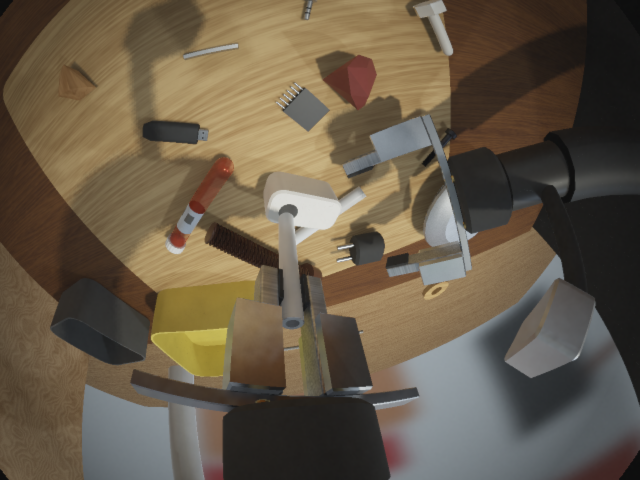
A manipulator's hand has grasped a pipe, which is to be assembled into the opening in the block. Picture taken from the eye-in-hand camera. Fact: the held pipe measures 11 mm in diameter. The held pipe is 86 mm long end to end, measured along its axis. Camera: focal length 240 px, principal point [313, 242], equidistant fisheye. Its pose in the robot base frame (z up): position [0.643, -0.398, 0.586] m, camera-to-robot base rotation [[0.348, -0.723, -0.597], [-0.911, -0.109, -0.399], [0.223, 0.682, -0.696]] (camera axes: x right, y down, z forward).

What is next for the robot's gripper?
Swing the pipe's back end 5 degrees to the right and 6 degrees away from the viewer, pivoting on its tip. Move the pipe 3 mm to the right and 5 mm toward the viewer. Then slide it straight in.
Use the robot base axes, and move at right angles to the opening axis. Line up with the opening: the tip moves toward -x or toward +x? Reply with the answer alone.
+x
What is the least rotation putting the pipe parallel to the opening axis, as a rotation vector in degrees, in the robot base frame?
[7, -3, 0]
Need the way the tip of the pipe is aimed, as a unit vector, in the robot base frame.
[-0.05, -0.13, -0.99]
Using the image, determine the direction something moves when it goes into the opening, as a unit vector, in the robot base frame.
[0.00, 0.00, -1.00]
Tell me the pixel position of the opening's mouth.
[288, 212]
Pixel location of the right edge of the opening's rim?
[298, 209]
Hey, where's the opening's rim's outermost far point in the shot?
[290, 219]
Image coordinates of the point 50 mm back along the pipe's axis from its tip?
[288, 268]
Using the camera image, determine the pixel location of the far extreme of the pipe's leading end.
[287, 225]
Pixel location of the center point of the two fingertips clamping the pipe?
[288, 280]
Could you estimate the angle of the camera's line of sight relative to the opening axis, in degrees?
37 degrees
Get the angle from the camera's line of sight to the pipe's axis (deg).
33 degrees
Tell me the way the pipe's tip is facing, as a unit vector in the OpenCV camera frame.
[-0.12, -0.63, 0.77]
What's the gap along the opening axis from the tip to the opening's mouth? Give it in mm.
1 mm
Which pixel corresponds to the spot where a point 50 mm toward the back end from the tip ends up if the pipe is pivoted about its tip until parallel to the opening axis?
[298, 272]
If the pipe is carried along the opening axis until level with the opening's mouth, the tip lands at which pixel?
[285, 218]
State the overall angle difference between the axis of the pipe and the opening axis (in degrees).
8 degrees
